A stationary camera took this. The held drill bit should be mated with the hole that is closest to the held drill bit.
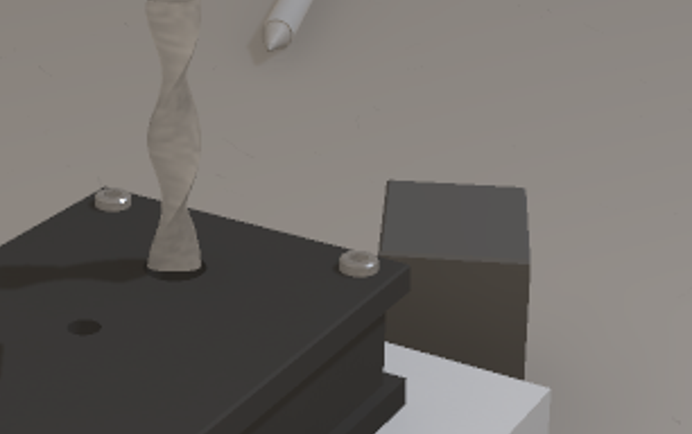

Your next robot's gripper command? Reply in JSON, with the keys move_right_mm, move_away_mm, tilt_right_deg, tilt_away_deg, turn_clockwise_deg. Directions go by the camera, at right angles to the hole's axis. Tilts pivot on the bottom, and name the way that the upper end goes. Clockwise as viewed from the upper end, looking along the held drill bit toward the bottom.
{"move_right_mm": 0.1, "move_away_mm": 0.1, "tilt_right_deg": 0, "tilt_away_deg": 0, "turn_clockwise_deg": 0}
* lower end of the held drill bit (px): [174, 266]
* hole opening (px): [174, 267]
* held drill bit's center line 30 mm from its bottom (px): [173, 66]
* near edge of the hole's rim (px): [174, 281]
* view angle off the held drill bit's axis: 65°
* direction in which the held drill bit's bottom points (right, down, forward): [0.00, 0.96, 0.29]

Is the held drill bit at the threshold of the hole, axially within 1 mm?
yes
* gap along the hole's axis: 0.1 mm
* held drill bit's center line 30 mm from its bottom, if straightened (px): [173, 66]
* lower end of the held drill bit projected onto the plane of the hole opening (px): [174, 267]
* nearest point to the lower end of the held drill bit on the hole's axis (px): [174, 266]
